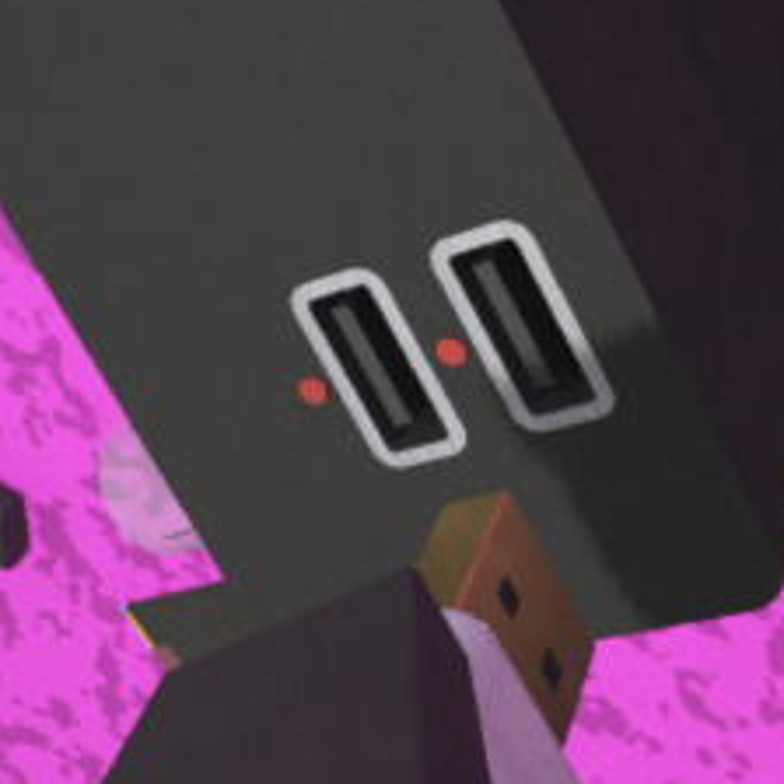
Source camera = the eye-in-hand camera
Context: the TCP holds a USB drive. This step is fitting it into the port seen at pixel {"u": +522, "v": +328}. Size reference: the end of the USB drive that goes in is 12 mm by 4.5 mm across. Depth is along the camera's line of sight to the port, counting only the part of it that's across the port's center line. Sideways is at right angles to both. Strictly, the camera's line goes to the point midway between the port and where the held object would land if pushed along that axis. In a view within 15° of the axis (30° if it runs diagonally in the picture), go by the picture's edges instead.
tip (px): [521, 575]
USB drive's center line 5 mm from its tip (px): [498, 633]
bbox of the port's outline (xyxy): [445, 234, 599, 418]
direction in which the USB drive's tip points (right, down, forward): [0.29, -0.45, 0.85]
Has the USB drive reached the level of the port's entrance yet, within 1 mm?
no
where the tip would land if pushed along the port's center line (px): [585, 438]
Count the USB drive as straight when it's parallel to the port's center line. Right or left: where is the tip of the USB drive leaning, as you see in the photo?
left
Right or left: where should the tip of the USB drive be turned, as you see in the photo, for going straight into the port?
right
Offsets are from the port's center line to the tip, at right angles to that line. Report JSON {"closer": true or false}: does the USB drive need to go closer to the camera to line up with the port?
{"closer": true}
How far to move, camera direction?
5.5 mm toward the camera.
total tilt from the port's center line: 2.6°
